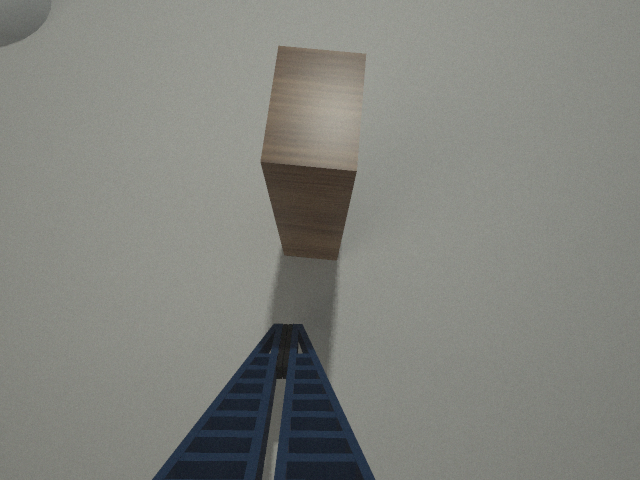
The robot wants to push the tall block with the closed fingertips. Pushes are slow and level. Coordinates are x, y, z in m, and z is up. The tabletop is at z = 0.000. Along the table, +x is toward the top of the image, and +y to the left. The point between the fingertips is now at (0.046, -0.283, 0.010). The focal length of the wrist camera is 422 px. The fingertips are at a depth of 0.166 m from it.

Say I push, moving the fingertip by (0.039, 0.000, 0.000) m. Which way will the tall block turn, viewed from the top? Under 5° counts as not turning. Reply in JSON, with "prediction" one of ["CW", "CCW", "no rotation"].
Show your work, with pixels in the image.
The push goes from (288, 329) to (289, 234).
In the image, it goes mostly up.
The center of mass is at (315, 179). Projected to the push's height, it's at (314, 213).
The push's line passes left of the center of mass.
Pushing up, left of the center of mass, turns it clockwise.
Answer: {"prediction": "CW"}
